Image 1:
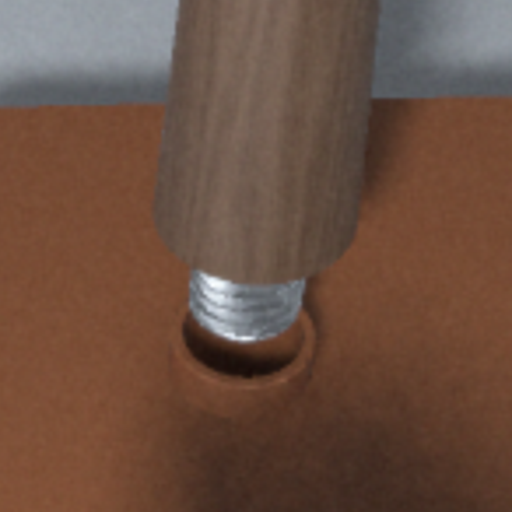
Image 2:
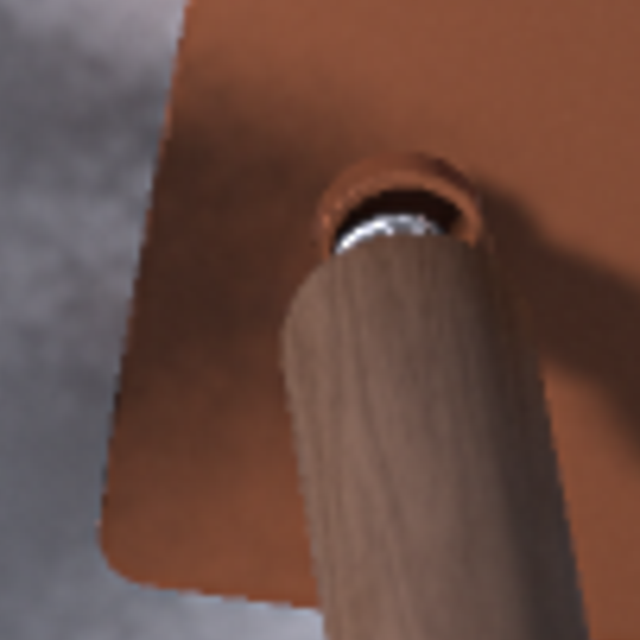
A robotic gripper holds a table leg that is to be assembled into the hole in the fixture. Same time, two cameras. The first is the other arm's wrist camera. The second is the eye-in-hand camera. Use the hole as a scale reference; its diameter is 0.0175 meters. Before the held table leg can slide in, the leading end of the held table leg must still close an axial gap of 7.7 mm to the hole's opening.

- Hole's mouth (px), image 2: (404, 253)
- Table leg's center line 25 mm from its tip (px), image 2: (414, 381)
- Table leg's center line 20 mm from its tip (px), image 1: (256, 196)
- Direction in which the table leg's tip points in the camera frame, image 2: [-0.11, -0.52, 0.84]

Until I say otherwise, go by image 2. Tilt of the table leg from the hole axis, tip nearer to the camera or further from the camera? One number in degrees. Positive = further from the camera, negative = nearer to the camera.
0

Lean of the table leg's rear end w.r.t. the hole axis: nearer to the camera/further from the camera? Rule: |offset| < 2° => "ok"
ok

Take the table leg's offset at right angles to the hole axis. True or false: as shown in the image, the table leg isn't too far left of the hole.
False
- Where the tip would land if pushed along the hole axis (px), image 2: (391, 247)

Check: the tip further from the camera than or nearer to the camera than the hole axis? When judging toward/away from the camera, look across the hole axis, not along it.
Nearer
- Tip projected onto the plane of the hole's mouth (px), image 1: (240, 341)
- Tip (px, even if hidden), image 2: (396, 275)
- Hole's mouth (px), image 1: (243, 332)
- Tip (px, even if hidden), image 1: (244, 303)
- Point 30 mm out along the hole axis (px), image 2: (426, 376)

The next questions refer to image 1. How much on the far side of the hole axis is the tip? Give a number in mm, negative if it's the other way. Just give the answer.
-1.8

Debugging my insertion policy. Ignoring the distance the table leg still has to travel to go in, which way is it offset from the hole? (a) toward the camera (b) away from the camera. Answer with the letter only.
a
